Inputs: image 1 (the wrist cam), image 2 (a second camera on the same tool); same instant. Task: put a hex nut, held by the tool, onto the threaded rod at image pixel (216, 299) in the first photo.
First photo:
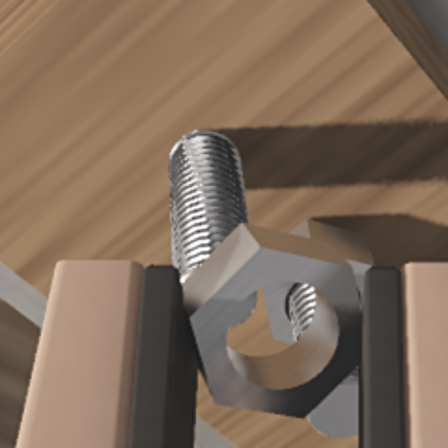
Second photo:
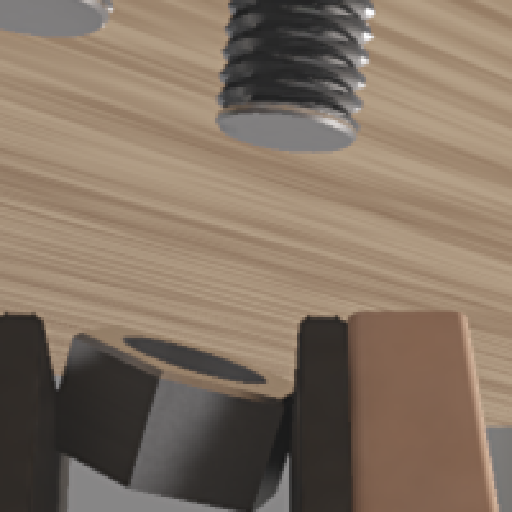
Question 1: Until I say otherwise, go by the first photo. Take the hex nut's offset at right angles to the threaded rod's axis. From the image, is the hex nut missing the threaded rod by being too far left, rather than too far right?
No
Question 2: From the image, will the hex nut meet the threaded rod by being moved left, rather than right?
Yes
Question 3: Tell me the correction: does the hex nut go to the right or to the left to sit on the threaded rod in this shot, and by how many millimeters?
To the left, 2.9 millimeters
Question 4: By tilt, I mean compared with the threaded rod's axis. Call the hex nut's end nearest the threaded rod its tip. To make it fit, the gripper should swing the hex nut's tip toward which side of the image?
Right
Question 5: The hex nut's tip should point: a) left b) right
b
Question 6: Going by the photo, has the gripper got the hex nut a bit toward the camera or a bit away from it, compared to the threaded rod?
A bit toward the camera, 5.5 mm.
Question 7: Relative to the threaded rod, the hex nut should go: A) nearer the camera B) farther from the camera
B
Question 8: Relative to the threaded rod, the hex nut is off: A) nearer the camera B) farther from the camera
A
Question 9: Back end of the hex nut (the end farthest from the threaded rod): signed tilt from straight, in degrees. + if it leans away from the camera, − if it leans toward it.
-15°
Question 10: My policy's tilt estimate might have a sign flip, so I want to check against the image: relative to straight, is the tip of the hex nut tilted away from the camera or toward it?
The tip is tilted away from the camera.
